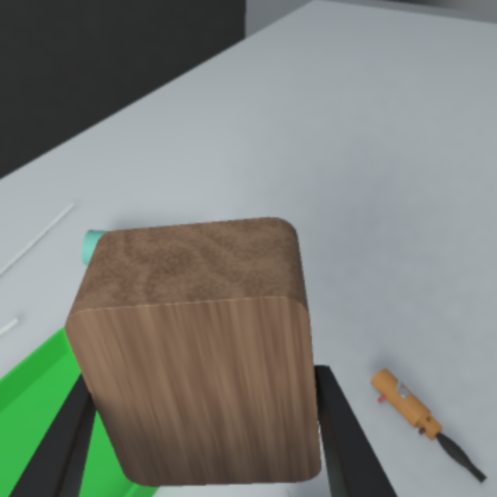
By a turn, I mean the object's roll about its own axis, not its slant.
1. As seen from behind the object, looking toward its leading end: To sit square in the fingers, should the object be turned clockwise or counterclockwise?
clockwise
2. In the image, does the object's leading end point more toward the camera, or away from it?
away
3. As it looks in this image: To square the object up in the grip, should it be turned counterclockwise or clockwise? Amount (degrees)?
clockwise, 8°
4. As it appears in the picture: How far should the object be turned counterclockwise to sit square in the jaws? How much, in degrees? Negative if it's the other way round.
-8
